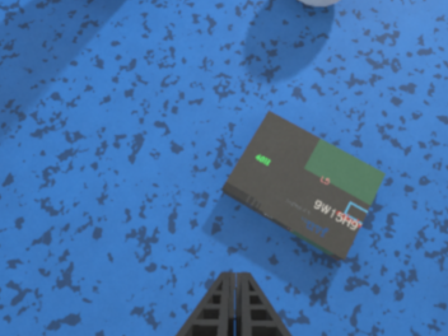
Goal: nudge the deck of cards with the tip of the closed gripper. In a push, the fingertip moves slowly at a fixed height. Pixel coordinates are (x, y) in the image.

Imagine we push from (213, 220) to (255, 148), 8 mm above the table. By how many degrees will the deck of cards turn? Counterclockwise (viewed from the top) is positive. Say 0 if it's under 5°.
-36
